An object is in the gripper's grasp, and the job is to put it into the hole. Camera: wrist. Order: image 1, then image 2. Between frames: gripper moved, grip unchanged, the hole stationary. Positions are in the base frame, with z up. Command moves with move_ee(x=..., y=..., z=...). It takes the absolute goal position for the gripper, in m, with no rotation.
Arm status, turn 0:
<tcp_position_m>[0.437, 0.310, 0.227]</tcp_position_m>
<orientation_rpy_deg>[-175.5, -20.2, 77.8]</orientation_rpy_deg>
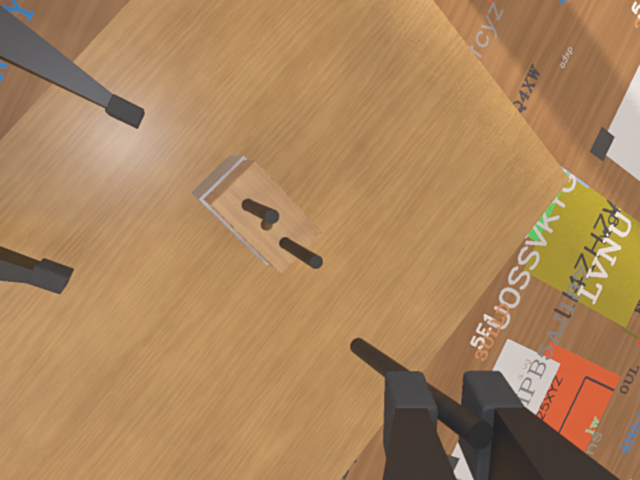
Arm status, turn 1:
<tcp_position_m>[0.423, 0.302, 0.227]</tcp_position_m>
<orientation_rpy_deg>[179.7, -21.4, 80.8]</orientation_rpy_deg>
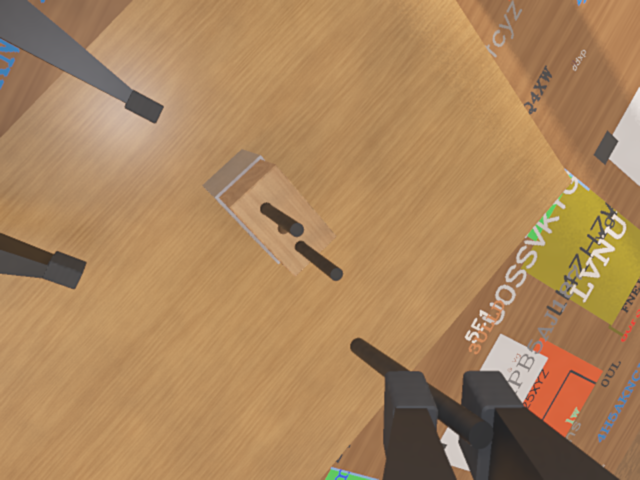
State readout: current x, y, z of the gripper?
[0.423, 0.302, 0.227]
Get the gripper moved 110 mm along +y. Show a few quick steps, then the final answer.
Now at [0.423, 0.302, 0.227]
Move by [0.000, 0.110, 0.000]
x: 0.423 + 0.000 = 0.423
y: 0.302 + 0.110 = 0.412
z: 0.227 + 0.000 = 0.227
=> move_ee(x=0.423, y=0.412, z=0.227)
